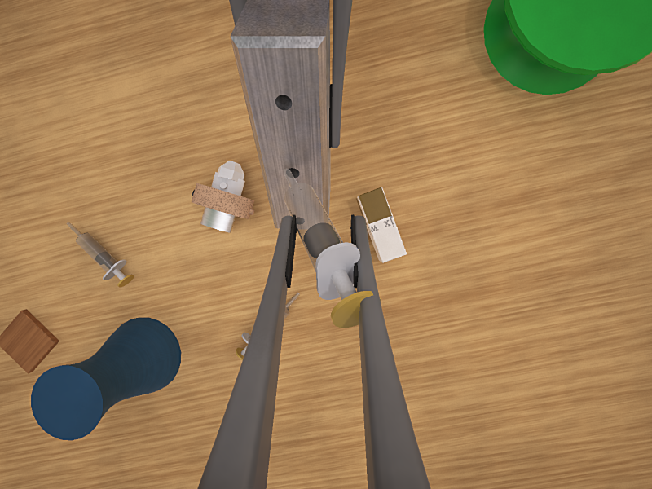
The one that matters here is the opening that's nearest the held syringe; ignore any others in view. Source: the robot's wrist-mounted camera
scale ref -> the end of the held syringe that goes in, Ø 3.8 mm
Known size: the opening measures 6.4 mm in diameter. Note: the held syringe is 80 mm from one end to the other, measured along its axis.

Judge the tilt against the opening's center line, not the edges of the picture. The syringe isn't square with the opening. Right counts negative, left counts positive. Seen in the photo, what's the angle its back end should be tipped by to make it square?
20°
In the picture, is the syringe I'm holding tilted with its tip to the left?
Yes
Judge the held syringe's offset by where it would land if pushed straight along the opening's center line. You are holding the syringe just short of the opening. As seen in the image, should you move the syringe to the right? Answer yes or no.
Yes
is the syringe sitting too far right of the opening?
no
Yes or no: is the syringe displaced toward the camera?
Yes
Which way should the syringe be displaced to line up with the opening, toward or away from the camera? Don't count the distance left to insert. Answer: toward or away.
away
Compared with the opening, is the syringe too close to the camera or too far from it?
Too close
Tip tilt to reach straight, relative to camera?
15° toward the camera.
